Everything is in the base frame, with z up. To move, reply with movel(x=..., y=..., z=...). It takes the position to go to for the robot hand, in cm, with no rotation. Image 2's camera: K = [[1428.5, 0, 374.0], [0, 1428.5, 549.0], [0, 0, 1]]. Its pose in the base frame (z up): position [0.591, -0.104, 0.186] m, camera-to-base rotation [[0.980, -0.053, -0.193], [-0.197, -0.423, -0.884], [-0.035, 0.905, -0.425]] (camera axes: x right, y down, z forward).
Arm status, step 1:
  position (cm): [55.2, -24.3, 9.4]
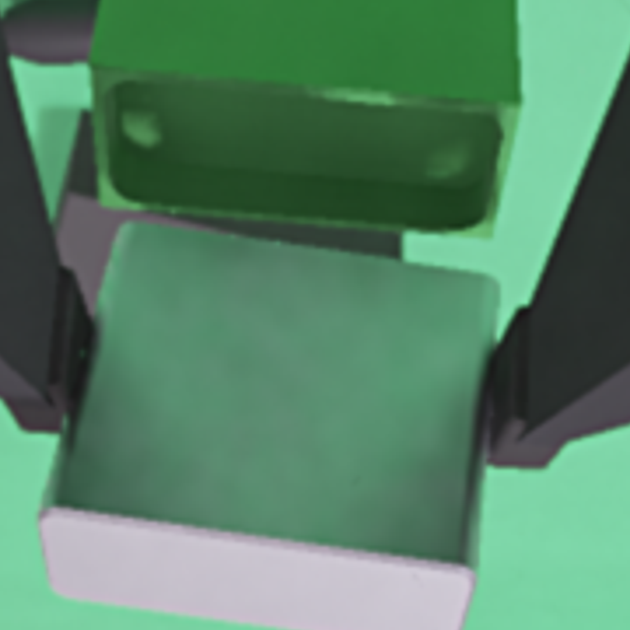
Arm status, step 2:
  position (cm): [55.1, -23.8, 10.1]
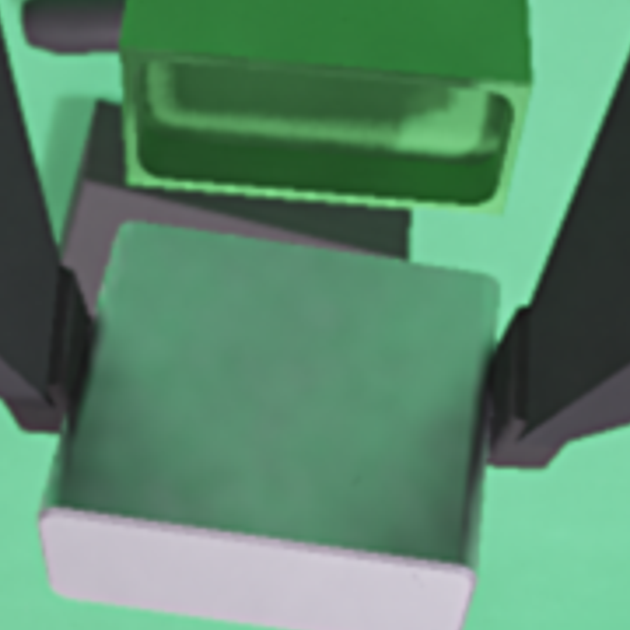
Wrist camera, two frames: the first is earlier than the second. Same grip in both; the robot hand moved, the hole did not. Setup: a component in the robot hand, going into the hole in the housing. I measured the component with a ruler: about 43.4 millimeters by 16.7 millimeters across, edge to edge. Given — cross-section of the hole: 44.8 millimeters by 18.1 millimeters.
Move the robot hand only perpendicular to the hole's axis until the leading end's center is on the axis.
movel(x=55.3, y=-23.3, z=10.0)
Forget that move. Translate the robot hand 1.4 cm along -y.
movel(x=55.1, y=-25.2, z=10.1)
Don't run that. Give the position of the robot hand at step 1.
[55.2, -24.3, 9.4]
